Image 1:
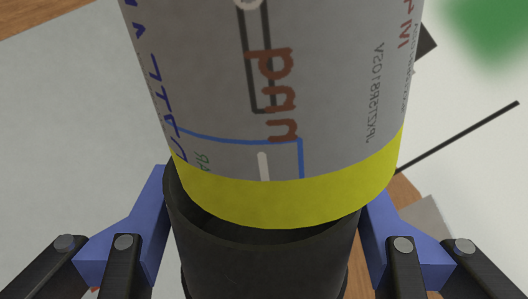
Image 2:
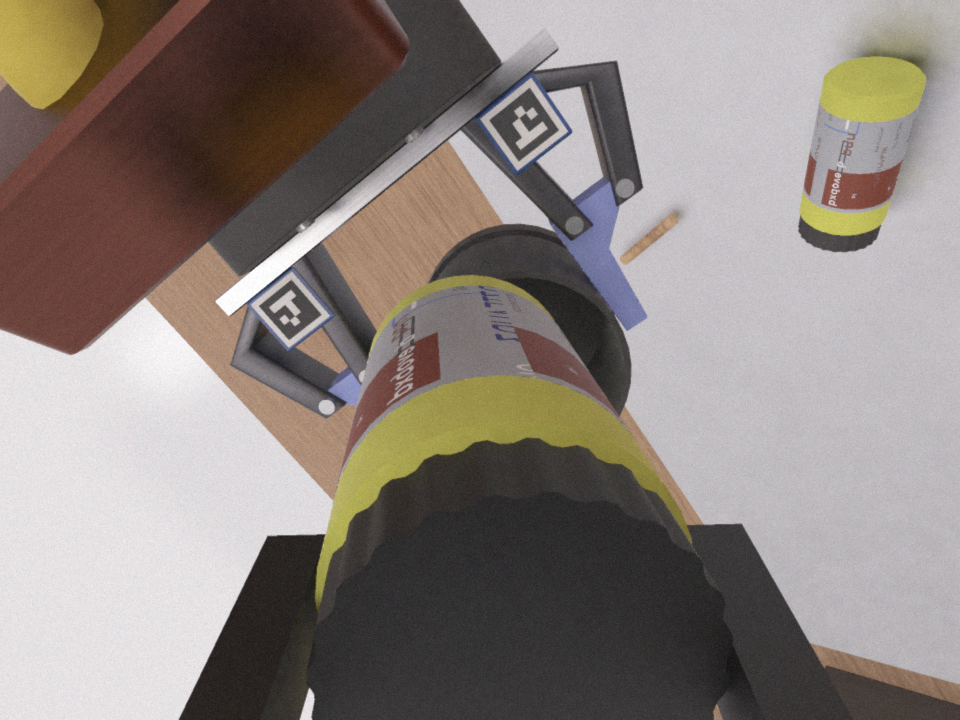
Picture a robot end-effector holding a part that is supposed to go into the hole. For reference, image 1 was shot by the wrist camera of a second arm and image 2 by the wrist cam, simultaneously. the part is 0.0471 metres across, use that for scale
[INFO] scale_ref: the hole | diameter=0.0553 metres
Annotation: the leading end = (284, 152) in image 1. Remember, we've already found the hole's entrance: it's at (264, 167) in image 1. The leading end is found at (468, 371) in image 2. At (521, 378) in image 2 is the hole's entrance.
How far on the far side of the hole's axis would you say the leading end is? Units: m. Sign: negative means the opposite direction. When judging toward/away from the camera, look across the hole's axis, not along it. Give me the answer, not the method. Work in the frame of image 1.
-0.0158
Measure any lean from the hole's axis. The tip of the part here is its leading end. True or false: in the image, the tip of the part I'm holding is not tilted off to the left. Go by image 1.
True
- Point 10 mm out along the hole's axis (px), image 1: (264, 140)
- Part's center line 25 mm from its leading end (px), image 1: (274, 42)
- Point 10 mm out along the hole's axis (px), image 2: (522, 394)
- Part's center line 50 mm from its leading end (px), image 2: (486, 469)
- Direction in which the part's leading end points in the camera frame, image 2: [-0.08, -0.32, 0.94]
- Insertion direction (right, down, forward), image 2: [0.01, -0.38, 0.93]
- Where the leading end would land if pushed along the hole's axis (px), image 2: (470, 344)
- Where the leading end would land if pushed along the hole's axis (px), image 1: (282, 207)
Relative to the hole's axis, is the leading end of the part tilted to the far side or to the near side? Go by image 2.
Far side
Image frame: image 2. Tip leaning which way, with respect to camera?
Away from the camera.
